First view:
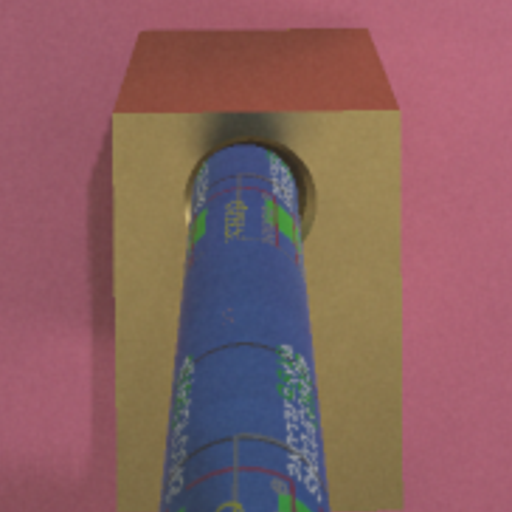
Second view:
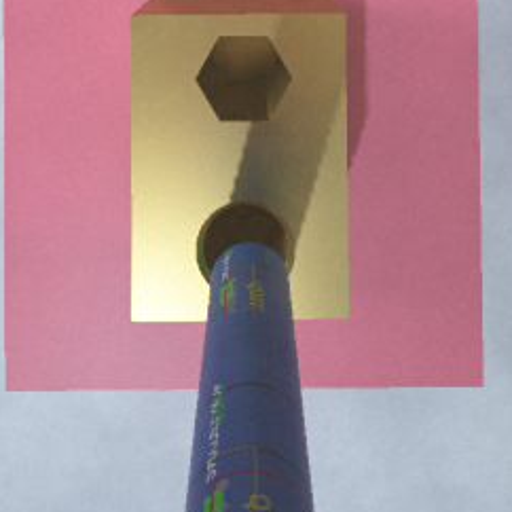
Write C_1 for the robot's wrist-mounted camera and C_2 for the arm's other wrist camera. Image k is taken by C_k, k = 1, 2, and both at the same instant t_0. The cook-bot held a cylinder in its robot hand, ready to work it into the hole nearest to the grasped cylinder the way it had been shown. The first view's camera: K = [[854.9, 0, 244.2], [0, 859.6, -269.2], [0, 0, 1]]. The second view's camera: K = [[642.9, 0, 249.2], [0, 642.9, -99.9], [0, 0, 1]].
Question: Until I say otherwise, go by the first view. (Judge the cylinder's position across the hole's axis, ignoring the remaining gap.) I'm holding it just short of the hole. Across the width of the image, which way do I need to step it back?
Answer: To the right.
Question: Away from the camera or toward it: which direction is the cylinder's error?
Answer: Toward the camera.
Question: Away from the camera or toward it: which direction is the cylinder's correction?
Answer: Away from the camera.
